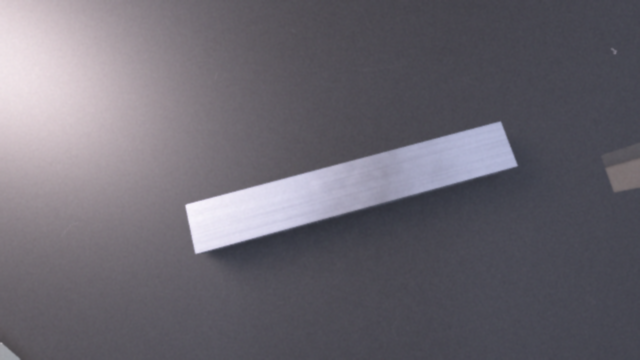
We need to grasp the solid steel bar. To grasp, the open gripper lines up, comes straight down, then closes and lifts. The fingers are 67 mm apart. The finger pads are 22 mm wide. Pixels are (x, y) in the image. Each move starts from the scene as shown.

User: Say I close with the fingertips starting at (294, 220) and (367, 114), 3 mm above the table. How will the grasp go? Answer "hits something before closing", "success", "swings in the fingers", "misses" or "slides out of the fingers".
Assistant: hits something before closing

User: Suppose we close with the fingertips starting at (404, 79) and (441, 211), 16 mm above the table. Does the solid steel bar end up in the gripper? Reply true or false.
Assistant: false

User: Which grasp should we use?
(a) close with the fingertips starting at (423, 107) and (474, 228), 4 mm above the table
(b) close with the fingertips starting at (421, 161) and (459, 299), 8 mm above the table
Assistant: (a)

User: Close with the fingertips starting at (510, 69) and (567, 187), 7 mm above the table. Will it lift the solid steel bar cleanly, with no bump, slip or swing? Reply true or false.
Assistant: false
